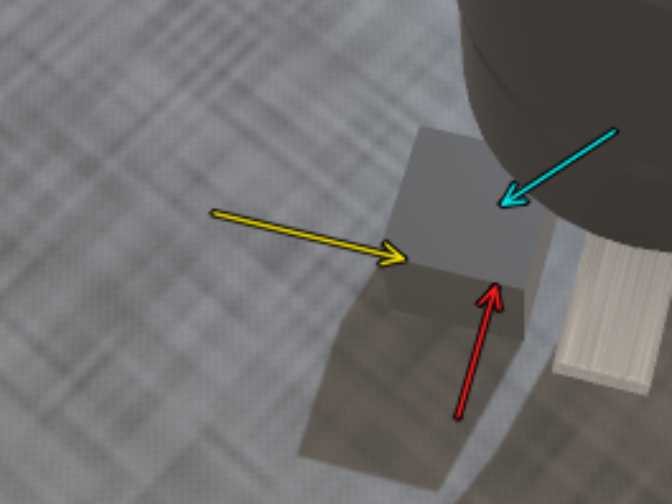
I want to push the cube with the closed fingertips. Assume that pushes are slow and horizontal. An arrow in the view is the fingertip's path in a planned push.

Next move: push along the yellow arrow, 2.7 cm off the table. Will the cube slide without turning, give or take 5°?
No
